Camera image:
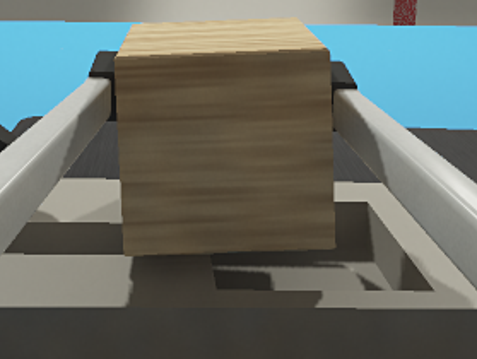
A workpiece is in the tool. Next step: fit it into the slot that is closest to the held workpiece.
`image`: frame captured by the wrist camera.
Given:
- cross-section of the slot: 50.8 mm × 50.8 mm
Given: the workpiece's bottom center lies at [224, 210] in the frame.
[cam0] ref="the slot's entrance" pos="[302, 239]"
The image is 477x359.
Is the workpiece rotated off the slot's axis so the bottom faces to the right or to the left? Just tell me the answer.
Right
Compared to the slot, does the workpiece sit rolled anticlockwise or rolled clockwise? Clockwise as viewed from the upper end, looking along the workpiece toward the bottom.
Clockwise
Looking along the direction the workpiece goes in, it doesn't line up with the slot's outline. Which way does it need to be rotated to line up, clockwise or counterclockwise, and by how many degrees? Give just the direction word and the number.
counterclockwise 4
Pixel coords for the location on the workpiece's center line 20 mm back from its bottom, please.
[221, 138]
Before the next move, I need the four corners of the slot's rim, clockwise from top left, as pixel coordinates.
[199, 199], [367, 201], [434, 291], [216, 289]
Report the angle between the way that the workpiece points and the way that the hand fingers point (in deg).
98 degrees
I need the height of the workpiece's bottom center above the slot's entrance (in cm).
0.52 cm
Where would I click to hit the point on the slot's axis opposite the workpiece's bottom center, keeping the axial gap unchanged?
[303, 220]
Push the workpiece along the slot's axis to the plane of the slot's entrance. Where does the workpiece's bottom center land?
[223, 228]
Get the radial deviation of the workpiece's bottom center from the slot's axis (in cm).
2.12 cm
